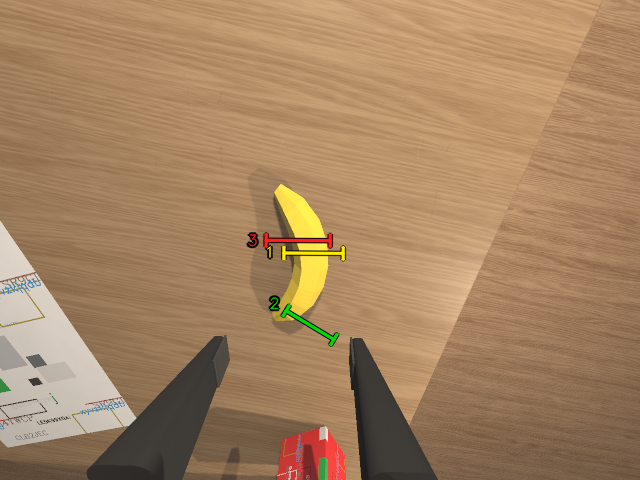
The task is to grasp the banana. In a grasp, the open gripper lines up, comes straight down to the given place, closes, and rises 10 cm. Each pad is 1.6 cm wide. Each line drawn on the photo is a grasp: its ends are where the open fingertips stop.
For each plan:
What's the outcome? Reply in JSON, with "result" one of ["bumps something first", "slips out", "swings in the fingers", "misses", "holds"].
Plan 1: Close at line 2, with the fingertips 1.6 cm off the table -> {"result": "bumps something first"}
